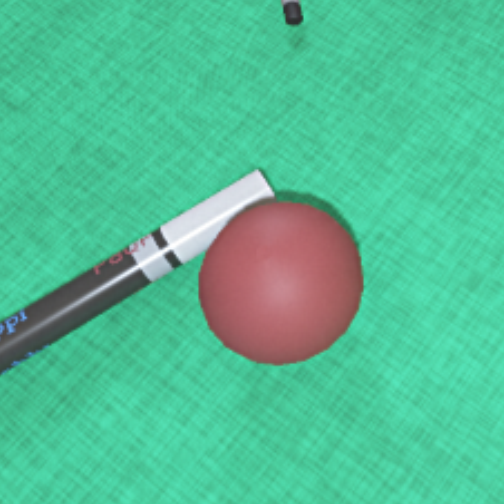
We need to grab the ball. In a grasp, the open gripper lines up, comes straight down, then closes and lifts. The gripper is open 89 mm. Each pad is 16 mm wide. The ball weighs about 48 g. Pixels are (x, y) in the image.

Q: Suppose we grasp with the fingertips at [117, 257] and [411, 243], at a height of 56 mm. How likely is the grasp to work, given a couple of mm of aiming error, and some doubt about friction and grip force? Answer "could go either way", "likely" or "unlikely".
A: unlikely
